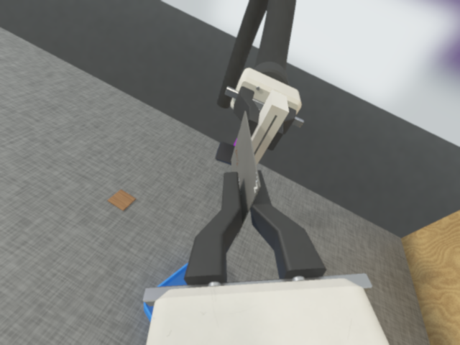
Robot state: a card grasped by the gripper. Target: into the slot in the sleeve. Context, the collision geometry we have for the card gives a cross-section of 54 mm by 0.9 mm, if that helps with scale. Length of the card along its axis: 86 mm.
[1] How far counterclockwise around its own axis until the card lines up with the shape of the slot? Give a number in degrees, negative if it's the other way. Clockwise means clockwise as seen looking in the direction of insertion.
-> -8

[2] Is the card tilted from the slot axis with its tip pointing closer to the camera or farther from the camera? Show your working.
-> If it were straight, the card would be seen about 31° from end-on
It's seen about 34° from end-on
Its rear end leans 34 - 31 = 3° farther from the camera, so its tip points closer to the camera
Answer: Closer

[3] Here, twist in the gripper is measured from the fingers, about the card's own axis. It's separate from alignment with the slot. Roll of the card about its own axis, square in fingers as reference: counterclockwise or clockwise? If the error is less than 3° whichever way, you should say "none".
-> Clockwise

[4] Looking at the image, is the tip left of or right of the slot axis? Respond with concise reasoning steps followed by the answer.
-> Tip at (237, 137), slot at (261, 141)
Gap along the axis ≈ 0.6 mm
Pushed straight in, it lands at (237, 137)
Its miss has a component of 24.2 px left
Scale that way ≈ 1.09 px/mm
Offset = 24.2 / 1.09 = 22.2 mm
Answer: Left

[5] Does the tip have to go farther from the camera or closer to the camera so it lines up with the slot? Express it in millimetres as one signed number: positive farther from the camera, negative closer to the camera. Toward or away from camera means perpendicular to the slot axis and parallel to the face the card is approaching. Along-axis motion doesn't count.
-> 0.6

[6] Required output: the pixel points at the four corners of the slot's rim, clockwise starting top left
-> (275, 115), (277, 116), (250, 162), (248, 161)

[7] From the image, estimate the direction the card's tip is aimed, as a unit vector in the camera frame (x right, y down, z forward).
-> [-0.04, -0.69, 0.73]

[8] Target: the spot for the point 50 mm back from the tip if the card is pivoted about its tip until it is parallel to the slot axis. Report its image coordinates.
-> (229, 172)
